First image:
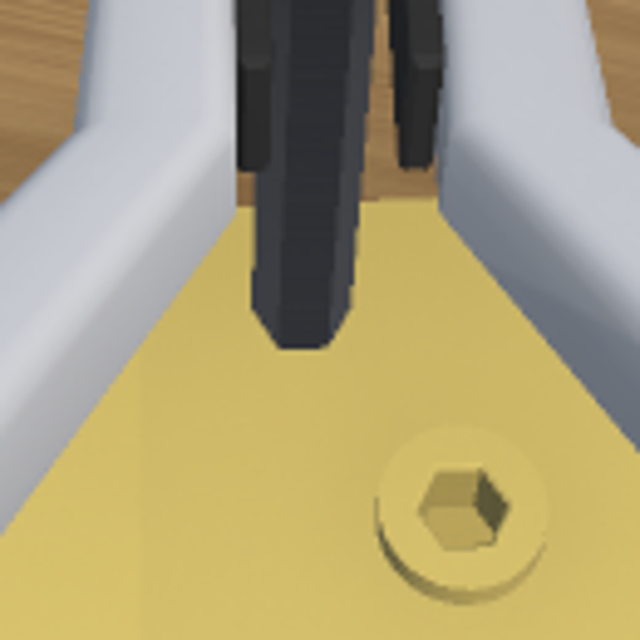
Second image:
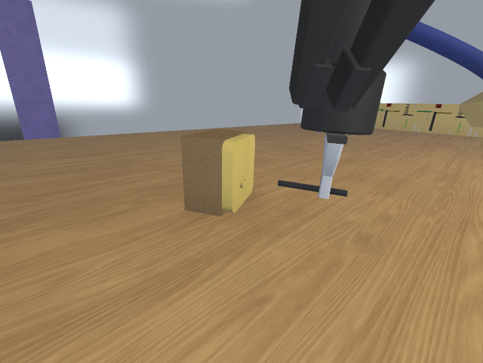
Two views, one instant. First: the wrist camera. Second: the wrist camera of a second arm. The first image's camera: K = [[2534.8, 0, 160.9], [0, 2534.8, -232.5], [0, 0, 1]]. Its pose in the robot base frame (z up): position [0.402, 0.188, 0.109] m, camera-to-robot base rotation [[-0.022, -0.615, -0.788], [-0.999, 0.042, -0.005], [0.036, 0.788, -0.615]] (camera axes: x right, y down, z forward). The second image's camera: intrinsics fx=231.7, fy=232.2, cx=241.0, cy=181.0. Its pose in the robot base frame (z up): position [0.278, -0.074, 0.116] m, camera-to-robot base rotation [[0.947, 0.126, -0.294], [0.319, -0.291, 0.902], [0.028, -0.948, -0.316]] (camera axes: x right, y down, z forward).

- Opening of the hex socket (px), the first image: [463, 505]
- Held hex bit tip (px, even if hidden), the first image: [301, 311]
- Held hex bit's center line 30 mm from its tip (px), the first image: [313, 77]
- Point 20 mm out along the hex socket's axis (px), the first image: [482, 402]
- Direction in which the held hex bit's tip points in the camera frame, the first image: [0.02, 0.64, 0.77]
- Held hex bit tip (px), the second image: [278, 182]
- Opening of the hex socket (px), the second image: [244, 182]
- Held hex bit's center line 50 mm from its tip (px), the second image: [323, 189]
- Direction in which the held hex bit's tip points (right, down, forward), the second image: [-0.94, -0.15, 0.29]
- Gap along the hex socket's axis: 36 mm
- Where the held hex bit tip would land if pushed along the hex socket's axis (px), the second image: [247, 178]
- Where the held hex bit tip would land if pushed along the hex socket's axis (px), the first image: [291, 511]
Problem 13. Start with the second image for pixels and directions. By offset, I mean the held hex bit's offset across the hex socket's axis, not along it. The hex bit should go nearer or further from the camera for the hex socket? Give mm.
Nearer, 13 mm.
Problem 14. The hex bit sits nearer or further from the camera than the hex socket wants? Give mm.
Further, 13 mm.
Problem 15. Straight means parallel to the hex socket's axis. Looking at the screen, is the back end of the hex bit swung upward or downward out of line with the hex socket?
downward
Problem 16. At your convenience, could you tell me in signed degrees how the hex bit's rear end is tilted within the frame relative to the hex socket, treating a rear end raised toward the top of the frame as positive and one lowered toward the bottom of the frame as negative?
-2°
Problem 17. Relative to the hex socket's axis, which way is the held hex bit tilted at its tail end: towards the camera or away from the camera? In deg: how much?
0°
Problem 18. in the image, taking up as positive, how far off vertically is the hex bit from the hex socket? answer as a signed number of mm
+4 mm
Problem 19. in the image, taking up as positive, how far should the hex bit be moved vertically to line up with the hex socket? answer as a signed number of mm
-4 mm
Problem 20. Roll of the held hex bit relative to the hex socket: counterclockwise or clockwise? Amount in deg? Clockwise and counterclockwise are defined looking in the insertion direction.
Clockwise, 2°
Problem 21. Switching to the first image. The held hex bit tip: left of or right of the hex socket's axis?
Left
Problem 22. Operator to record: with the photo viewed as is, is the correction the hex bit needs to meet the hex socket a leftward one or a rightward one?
Rightward
